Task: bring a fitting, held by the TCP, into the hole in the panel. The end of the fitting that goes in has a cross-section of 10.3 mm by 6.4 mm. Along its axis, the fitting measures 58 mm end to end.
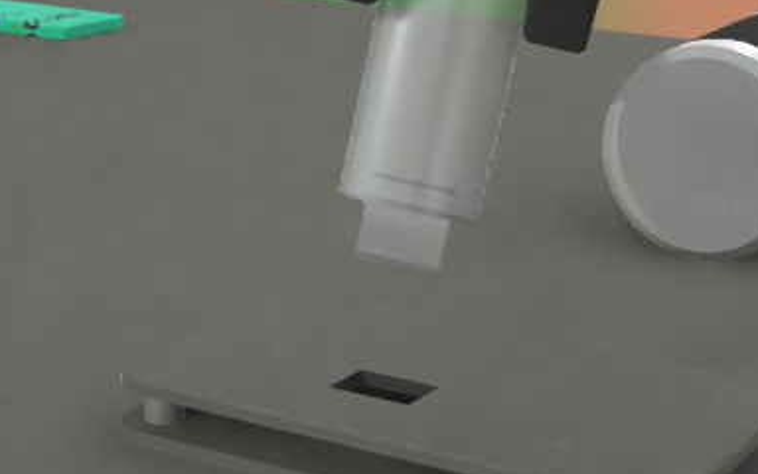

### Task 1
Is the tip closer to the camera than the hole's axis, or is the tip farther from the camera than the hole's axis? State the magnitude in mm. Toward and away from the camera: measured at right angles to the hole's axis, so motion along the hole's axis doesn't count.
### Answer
Closer, 7.0 mm
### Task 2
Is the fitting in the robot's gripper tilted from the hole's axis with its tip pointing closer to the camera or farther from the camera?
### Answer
Closer
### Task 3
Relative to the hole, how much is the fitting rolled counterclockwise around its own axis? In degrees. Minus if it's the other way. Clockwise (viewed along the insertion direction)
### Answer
+28
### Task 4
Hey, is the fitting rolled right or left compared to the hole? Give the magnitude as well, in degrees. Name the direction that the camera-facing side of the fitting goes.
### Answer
Right, 28°
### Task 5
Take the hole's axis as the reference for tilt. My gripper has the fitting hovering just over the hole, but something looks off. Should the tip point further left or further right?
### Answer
Further right.
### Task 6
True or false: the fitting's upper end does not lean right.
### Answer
false
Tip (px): (396, 263)
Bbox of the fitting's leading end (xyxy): [355, 251, 436, 275]
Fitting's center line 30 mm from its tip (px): (450, 16)
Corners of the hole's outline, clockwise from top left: (328, 386), (361, 369), (439, 387), (408, 405)
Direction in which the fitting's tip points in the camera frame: [-0.22, 0.96, 0.15]
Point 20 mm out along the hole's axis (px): (387, 234)
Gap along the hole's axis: 18.4 mm
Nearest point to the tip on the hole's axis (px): (387, 247)
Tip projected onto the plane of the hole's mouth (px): (392, 406)
